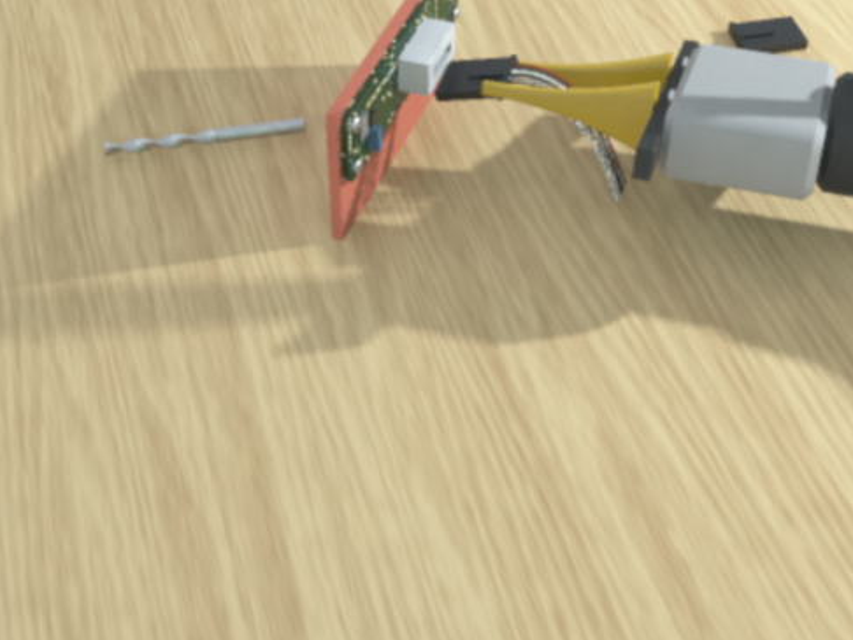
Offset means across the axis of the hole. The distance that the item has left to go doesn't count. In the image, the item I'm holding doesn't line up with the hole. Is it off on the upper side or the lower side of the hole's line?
lower

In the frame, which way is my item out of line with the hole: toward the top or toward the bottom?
bottom

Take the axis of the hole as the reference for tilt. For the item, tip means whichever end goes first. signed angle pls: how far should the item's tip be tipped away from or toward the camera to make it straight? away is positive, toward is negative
-12°

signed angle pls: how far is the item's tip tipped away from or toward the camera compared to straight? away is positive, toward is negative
+12°

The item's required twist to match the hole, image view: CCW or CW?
CW

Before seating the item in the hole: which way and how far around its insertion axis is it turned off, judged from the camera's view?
counterclockwise 7°

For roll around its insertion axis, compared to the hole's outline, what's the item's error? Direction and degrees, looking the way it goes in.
Counterclockwise 7°

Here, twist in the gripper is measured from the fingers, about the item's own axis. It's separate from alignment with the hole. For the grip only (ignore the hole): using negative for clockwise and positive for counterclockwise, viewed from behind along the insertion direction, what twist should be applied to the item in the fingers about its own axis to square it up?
-19°

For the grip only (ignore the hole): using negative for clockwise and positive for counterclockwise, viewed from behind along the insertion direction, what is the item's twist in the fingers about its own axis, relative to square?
19°

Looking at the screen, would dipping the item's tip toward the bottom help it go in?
No
